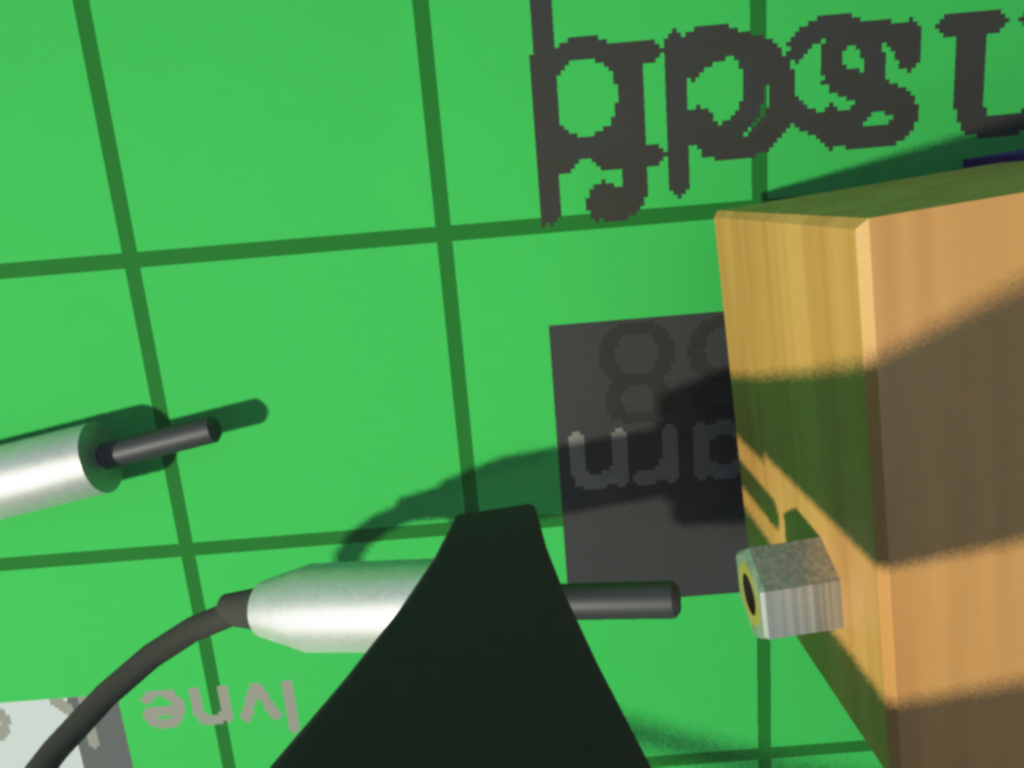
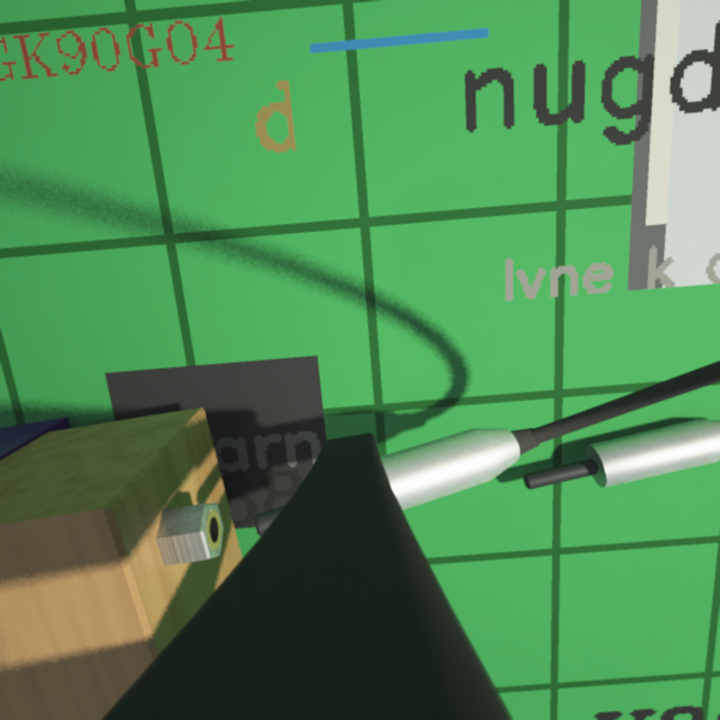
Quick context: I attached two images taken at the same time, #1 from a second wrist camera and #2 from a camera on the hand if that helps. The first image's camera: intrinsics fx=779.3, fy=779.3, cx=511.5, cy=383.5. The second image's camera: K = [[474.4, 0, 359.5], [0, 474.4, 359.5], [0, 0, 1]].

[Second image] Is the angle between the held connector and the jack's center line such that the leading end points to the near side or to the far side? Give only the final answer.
near side
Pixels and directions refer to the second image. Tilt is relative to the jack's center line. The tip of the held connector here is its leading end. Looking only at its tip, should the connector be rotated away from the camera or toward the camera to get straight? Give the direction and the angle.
Away from the camera, 13.6°
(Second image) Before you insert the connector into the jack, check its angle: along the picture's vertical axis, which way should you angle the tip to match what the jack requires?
Up
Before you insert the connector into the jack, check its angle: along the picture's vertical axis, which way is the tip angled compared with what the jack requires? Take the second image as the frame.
Down
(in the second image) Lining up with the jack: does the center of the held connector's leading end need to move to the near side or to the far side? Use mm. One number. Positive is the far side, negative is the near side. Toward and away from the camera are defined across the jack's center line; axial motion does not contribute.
0
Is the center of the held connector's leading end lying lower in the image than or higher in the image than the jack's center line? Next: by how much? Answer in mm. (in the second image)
lower, 1 mm
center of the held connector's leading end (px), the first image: (679, 599)
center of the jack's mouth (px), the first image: (749, 594)
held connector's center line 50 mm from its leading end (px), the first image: (282, 607)
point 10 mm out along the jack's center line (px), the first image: (657, 608)
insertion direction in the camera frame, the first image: [0.99, -0.16, -0.03]
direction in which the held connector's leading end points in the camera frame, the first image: [0.95, -0.11, -0.31]
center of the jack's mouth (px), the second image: (214, 529)
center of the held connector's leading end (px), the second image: (255, 526)
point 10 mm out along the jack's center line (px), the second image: (268, 521)
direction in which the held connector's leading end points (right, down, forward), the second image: [-0.94, 0.24, -0.24]
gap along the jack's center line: 8 mm
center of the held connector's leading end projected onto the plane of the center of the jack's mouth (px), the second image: (214, 532)
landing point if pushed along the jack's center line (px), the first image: (748, 588)
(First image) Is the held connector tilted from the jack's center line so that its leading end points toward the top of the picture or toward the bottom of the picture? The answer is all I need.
down
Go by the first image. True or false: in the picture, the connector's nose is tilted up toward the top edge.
False
